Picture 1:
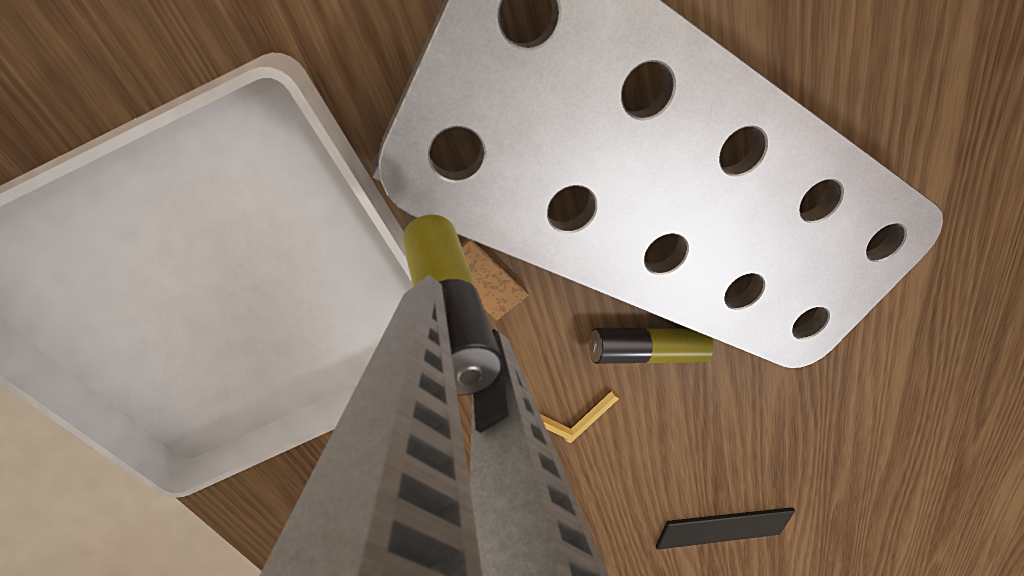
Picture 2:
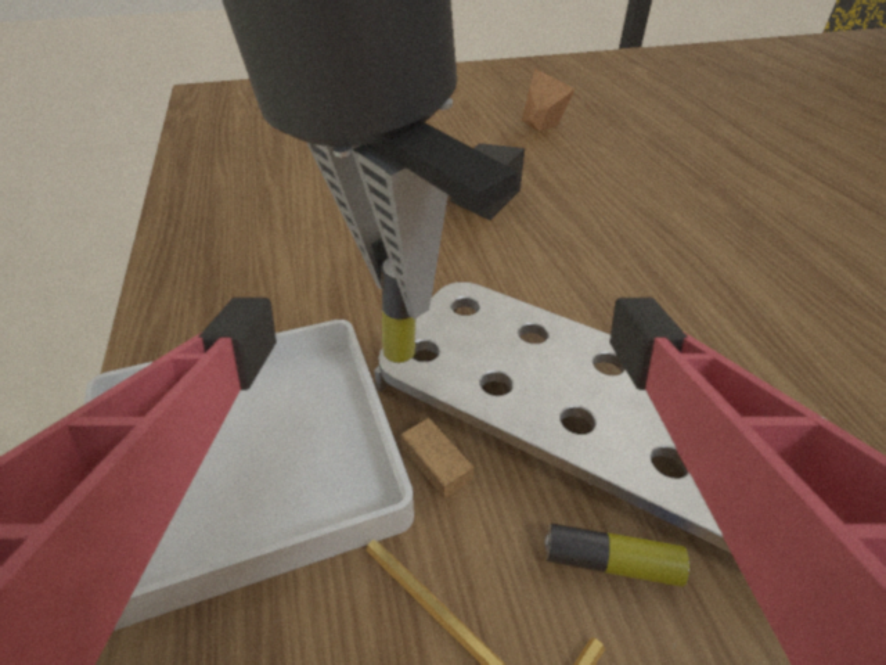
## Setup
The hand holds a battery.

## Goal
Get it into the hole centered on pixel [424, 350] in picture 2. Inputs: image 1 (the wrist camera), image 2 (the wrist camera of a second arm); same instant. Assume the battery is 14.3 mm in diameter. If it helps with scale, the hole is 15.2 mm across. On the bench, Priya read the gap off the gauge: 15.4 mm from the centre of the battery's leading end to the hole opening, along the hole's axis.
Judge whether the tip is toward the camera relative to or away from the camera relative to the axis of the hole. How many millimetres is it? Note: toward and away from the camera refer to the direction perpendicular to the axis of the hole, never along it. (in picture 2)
Toward, 15 mm

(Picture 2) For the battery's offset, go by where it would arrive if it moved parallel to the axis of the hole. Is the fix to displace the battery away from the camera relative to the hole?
Yes

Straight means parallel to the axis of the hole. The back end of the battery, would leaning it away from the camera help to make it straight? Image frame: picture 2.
Yes

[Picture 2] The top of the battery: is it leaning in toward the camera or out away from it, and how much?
In toward the camera, 6 degrees

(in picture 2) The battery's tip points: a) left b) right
a

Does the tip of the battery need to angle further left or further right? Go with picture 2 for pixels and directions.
Further right
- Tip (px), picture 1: [429, 237]
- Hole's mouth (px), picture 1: [457, 155]
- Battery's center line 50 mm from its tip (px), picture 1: [468, 372]
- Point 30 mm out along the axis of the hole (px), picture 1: [473, 199]
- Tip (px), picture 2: [398, 351]
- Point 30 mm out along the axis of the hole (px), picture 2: [423, 303]
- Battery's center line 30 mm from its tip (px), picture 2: [399, 304]
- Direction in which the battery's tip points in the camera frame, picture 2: [-0.07, 0.66, 0.74]
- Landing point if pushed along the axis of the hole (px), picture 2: [400, 374]
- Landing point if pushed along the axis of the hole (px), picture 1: [425, 212]

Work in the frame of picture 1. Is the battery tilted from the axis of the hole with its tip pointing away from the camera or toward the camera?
Toward

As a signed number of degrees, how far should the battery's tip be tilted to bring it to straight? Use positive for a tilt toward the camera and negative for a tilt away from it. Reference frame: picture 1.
-6°
